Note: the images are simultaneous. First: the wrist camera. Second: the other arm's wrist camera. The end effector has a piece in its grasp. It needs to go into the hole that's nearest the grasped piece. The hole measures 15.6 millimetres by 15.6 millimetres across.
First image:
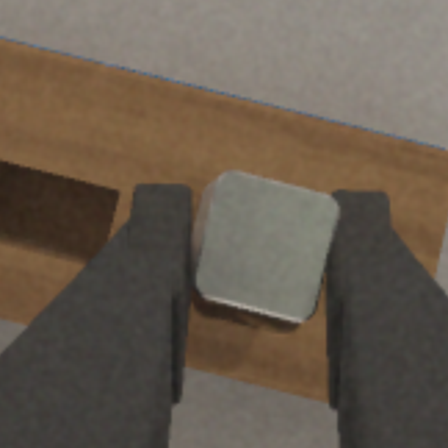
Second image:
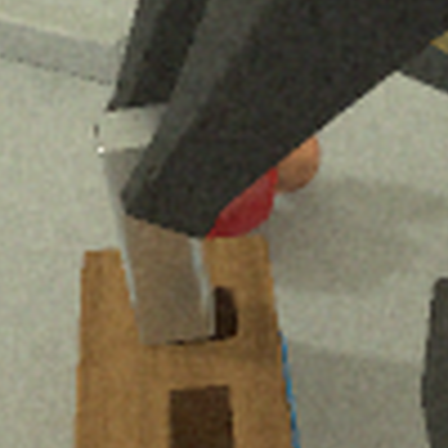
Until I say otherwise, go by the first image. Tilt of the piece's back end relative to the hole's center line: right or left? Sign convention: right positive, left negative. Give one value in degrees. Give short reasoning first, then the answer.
Tip at (242, 241)
30 mm back along its center line: (259, 244)
If it were straight, that would be at (243, 259)
The difference has a component of 15.8 px right
At about 8.8 px/mm, that's 15.8 / 8.8 = 1.8 mm
Its back end leans asin(1.8 / 30) = 3° that way, so its tip points left
Answer: 3
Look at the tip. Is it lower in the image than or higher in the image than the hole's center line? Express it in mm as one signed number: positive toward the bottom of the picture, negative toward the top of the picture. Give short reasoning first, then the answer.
Tip at (242, 241), hole at (255, 266)
Gap along the axis ≈ 0.8 mm
Pushed straight in, it lands at (242, 240)
Its miss has a component of 26.2 px toward the top of the picture
Scale that way ≈ 7.61 px/mm
Offset = 26.2 / 7.61 = 3.4 mm
Answer: -3.4
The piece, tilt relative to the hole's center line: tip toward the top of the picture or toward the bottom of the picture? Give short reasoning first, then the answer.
Tip at (242, 241)
30 mm back along its center line: (259, 244)
If it were straight, that would be at (243, 259)
The difference has a component of 15.3 px toward the top of the picture
At about 9.02 px/mm, that's 15.3 / 9.02 = 1.7 mm
Its back end leans asin(1.7 / 30) = 3° that way, so its tip points toward the bottom of the picture
Answer: Down
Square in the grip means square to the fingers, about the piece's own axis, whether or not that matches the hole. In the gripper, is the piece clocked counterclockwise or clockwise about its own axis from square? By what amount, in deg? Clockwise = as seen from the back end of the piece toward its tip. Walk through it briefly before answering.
Across its tip, its midline runs from (230, 292) to (255, 191)
Square in the fingers, that would run from (241, 293) to (244, 189)
So it's rolled about 12° clockwise
Answer: 12 degrees clockwise
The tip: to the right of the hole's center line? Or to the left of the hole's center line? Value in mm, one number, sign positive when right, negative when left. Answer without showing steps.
-1.7
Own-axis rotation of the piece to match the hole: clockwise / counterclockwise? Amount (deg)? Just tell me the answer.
0 degrees
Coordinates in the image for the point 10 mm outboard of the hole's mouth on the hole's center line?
(256, 273)
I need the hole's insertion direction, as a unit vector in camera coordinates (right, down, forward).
[0.01, 0.13, 0.99]
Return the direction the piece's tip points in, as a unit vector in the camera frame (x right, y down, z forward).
[-0.05, 0.19, 0.98]
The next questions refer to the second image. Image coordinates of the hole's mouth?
(194, 314)
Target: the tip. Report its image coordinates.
(178, 320)
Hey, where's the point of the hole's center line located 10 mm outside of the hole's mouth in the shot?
(188, 269)
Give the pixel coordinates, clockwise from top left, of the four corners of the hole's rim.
(151, 292), (234, 284), (239, 337), (152, 345)
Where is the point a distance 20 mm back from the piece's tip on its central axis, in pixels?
(158, 227)
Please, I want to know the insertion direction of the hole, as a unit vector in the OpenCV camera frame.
[0.12, 0.89, 0.44]
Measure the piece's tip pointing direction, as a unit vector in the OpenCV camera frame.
[0.18, 0.90, 0.40]
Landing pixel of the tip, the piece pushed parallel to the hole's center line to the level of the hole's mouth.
(178, 324)
